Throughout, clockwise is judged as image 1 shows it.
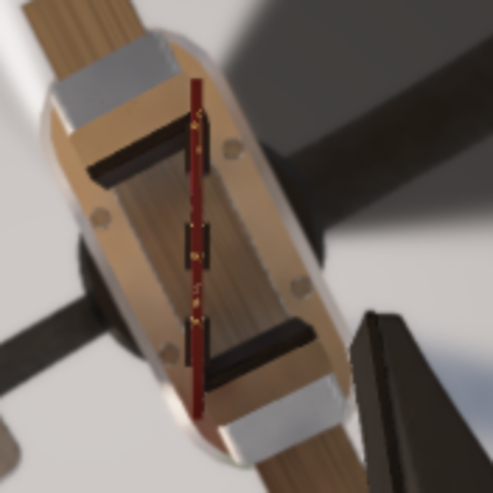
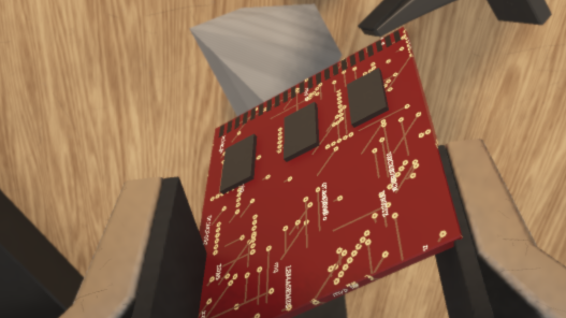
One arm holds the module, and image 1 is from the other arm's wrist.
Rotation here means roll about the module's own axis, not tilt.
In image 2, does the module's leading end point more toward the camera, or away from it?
away

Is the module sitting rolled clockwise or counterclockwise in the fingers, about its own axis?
clockwise
